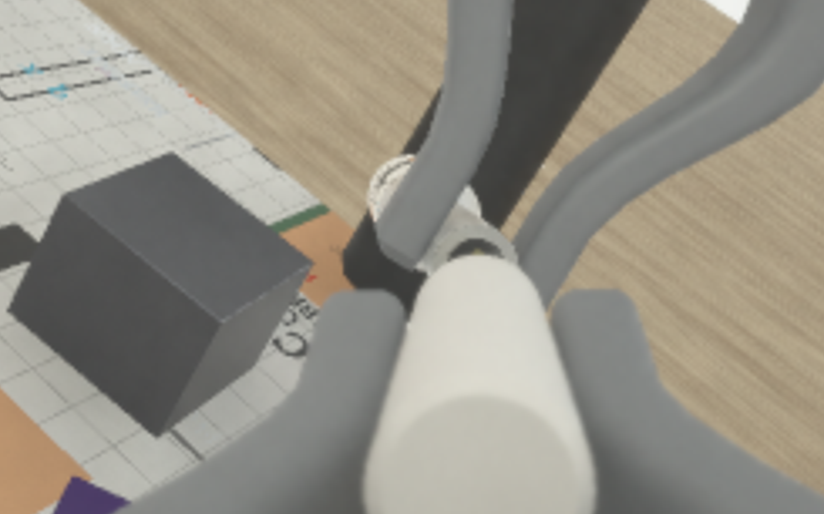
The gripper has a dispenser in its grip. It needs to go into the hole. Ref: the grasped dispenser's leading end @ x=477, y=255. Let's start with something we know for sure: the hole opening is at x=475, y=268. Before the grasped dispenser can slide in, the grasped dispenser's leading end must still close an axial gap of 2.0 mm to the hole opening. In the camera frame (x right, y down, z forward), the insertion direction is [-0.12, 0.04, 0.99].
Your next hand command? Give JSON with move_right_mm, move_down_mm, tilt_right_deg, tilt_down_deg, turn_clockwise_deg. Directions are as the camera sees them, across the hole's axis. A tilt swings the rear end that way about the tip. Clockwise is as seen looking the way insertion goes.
{"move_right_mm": -0.1, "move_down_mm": 2.2, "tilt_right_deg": 7, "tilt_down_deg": 0, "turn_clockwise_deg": 0}
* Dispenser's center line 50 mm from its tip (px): x=478, y=316
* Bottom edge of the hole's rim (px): x=475, y=298
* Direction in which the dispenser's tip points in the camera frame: [0.00, 0.04, 1.00]
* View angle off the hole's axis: 10°
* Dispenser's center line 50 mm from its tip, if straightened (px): x=537, y=313
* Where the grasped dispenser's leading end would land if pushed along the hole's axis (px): x=476, y=253
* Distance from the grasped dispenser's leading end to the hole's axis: 2.2 mm
